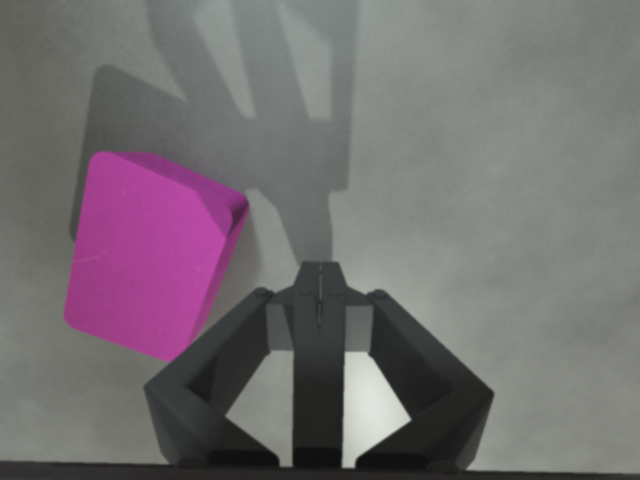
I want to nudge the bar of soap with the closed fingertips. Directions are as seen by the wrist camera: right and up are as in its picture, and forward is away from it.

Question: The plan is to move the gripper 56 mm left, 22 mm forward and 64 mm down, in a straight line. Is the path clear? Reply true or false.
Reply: true

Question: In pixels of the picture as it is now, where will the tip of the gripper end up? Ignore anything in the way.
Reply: (220, 386)

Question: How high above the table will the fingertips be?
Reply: 9 mm
